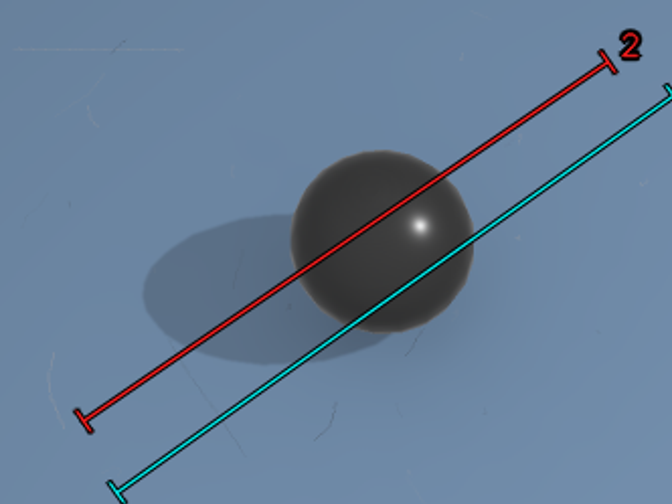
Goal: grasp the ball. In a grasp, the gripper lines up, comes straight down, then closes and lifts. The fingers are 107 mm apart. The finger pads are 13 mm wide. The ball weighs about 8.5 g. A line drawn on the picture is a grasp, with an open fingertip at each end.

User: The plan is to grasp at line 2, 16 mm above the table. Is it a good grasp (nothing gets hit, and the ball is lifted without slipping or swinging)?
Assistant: Yes
